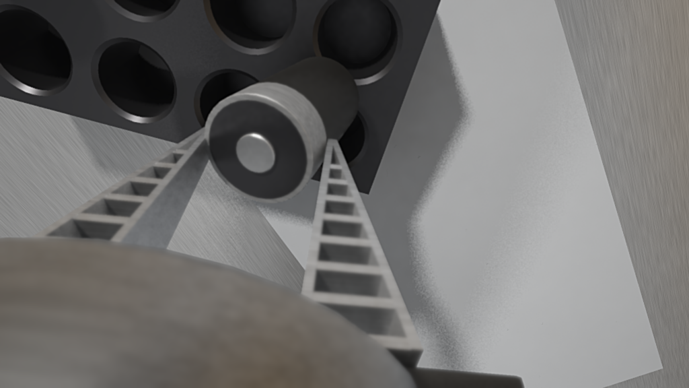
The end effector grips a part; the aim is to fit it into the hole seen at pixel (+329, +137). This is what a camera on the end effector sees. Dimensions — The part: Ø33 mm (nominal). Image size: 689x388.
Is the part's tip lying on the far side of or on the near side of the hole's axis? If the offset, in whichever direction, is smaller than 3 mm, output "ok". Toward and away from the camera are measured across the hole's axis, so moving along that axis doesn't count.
Near side
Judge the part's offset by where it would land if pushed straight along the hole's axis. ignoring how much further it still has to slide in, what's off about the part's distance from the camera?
it's too close
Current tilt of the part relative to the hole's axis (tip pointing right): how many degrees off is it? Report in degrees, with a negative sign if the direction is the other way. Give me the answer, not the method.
+12
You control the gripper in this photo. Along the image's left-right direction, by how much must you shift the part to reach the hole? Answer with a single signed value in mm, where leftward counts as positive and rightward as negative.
-7.6 mm
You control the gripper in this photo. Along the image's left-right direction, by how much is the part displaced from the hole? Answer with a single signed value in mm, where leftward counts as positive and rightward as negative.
+7.6 mm
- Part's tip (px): [320, 97]
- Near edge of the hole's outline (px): [337, 103]
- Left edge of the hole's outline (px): [294, 129]
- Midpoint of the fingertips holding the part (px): [271, 141]
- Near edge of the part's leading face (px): [329, 58]
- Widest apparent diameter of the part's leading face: 81 px
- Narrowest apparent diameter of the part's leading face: 73 px
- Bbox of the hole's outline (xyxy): [294, 102, 364, 169]
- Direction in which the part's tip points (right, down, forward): [0.24, -0.47, 0.85]
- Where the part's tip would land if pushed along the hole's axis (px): [323, 89]
